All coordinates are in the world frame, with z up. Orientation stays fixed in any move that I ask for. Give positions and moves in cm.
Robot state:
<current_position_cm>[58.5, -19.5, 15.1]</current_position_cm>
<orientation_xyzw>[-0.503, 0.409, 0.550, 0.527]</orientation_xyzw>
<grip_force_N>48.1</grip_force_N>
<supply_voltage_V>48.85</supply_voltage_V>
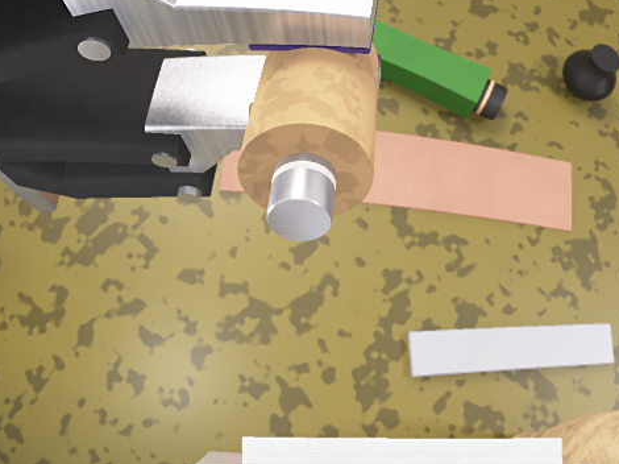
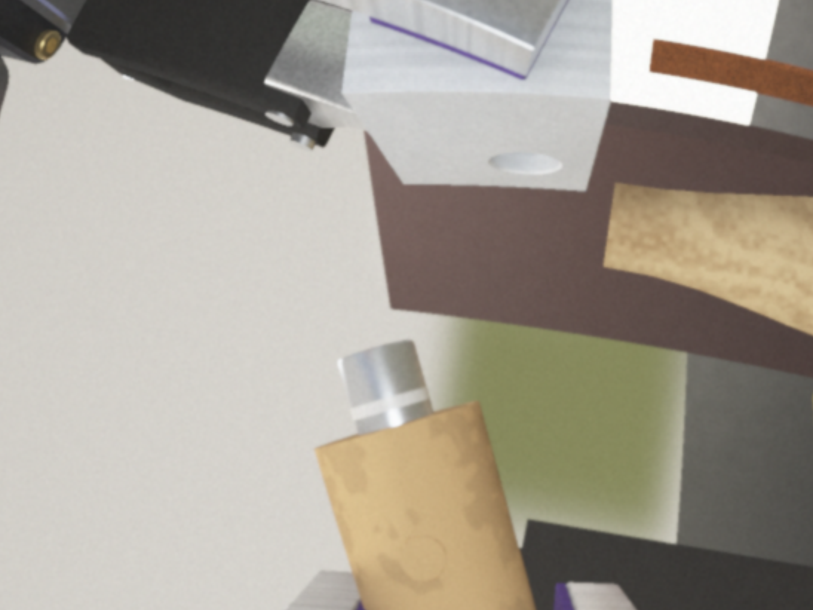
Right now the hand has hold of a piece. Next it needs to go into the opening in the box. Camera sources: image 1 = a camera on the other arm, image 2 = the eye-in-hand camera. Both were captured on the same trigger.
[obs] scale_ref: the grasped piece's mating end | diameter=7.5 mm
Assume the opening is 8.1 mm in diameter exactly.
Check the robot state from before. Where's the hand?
[58.5, -19.5, 15.1]
